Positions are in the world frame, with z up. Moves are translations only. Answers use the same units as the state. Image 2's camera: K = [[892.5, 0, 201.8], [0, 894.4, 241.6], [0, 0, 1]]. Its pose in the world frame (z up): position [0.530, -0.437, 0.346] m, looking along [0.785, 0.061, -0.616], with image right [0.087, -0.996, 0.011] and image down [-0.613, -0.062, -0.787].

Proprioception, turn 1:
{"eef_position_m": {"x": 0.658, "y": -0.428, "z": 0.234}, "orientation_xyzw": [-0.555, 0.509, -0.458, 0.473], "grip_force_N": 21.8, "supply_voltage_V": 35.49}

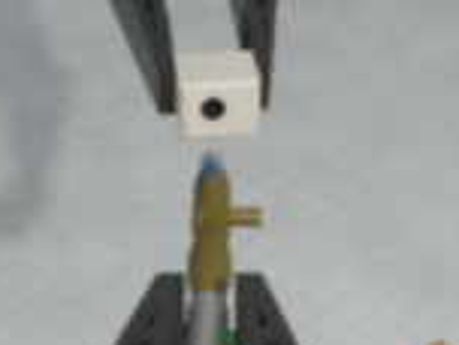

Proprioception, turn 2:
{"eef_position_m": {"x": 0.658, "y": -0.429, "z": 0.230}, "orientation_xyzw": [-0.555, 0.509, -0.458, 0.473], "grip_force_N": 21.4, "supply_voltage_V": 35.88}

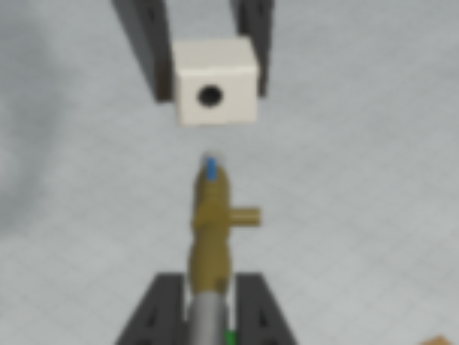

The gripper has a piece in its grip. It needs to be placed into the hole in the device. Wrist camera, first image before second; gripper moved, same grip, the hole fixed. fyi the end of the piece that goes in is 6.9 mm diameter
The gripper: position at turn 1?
{"x": 0.658, "y": -0.428, "z": 0.234}
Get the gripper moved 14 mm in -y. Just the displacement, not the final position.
{"x": 0.000, "y": -0.014, "z": 0.000}
